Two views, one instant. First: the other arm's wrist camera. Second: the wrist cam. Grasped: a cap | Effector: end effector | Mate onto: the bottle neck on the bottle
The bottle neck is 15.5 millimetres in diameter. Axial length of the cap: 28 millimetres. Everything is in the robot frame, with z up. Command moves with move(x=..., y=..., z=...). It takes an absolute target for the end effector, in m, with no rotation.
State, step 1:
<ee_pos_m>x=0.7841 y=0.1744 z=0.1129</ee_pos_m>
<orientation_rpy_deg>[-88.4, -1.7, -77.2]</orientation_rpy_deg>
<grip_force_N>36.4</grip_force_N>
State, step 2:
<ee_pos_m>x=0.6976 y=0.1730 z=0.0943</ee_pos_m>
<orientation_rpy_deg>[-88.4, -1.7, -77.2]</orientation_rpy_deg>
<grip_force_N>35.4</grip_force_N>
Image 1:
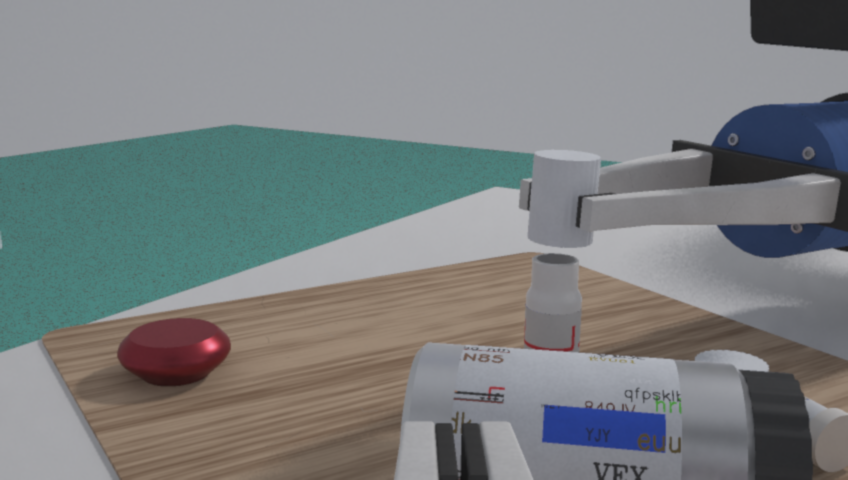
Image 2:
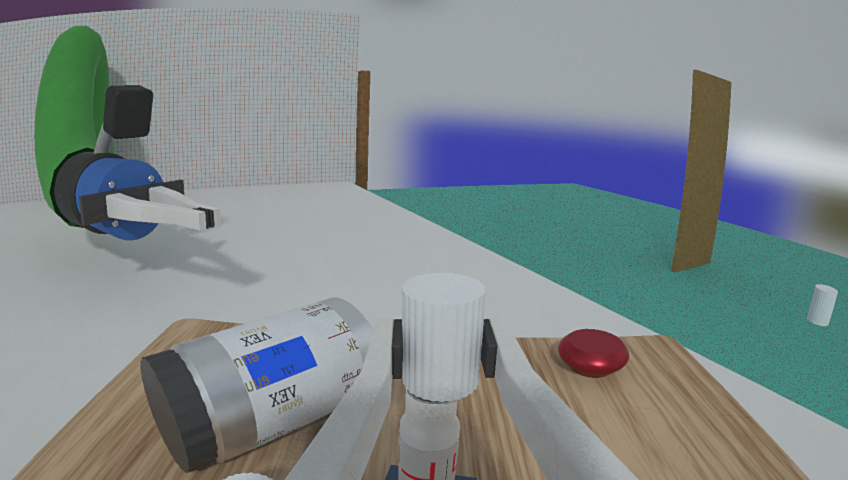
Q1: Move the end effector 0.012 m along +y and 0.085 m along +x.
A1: move(x=0.7826, y=0.1850, z=0.0943)
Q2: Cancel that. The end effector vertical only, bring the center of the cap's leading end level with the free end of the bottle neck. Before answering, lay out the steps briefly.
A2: Now at x=0.6976 y=0.1730 z=0.0943
Move by x=0.0000 y=0.0000 z=-0.0058
x: 0.6976 + 0.0000 = 0.6976
y: 0.1730 + 0.0000 = 0.1730
z: 0.0943 - 0.0058 = 0.0885
=> move(x=0.6976, y=0.1730, z=0.0885)
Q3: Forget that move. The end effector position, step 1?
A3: x=0.7841 y=0.1744 z=0.1129
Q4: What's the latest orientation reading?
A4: [-88.4, -1.7, -77.2]
